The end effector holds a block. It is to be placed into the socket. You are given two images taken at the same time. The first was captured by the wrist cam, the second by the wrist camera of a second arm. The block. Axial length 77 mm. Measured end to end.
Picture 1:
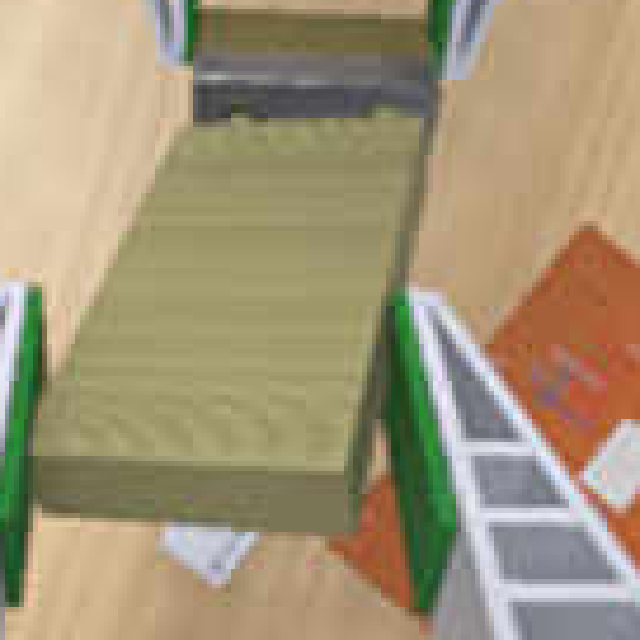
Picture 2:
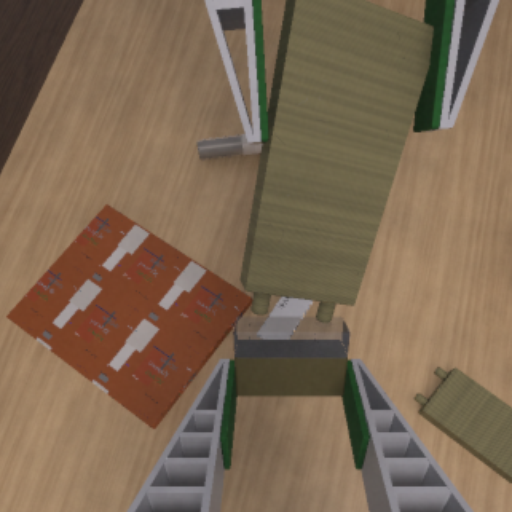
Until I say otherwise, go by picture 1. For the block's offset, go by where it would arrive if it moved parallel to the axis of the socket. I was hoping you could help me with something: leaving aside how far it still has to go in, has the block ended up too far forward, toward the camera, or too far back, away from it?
forward
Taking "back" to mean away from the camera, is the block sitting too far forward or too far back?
too far forward
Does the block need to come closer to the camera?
No.
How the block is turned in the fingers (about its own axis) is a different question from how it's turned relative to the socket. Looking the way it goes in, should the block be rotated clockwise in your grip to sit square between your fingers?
Yes
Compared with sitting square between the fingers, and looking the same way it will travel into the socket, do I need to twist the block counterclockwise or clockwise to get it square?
clockwise
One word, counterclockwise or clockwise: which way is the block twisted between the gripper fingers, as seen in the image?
counterclockwise
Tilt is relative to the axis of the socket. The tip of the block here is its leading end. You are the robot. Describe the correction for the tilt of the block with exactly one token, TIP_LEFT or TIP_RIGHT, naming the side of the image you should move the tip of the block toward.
TIP_LEFT
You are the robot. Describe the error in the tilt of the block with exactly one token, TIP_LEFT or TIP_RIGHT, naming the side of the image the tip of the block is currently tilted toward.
TIP_RIGHT
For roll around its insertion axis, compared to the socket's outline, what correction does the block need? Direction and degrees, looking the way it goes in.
Clockwise 13°
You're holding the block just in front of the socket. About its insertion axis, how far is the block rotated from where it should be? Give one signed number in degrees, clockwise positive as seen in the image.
-13°
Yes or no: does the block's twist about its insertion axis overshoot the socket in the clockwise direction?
No
